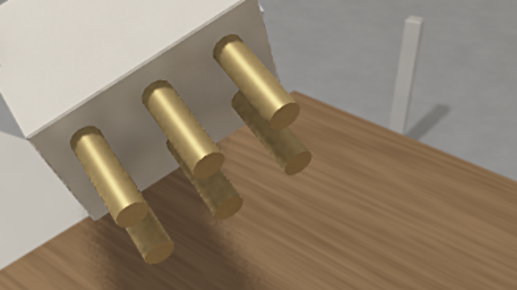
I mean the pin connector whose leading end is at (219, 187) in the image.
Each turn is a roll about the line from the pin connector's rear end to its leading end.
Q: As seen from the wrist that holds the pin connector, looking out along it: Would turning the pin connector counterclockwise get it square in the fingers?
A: Yes
